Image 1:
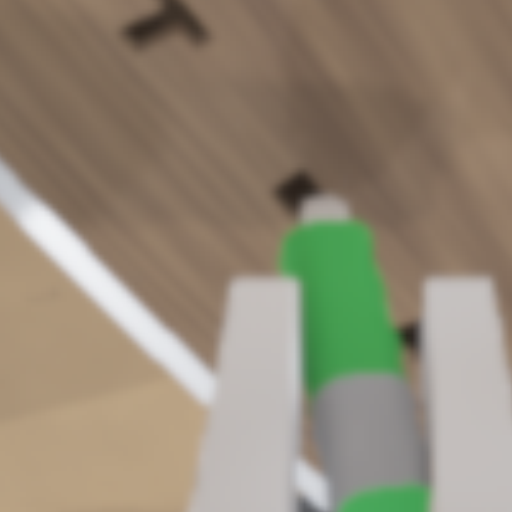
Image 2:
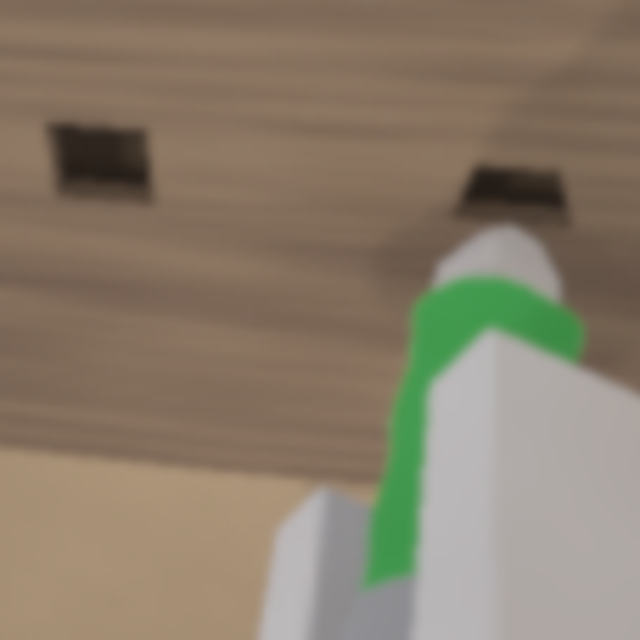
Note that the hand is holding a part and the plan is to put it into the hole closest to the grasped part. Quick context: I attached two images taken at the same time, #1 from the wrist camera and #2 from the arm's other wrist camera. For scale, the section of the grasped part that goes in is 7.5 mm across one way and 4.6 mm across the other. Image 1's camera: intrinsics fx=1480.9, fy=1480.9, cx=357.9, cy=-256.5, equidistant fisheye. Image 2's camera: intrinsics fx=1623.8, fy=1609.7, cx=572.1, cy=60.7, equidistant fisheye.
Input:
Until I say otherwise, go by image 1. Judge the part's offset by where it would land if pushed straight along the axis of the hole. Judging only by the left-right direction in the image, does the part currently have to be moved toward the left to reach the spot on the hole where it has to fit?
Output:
Yes
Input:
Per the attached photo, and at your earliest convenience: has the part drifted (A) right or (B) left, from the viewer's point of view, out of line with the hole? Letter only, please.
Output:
A
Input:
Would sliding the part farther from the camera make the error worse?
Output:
No
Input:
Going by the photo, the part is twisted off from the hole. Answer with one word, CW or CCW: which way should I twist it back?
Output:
CCW
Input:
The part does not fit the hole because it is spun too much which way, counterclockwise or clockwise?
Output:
clockwise
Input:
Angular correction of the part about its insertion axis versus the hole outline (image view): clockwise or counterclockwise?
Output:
counterclockwise
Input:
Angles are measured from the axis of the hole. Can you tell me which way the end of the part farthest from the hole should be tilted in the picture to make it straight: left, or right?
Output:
Left
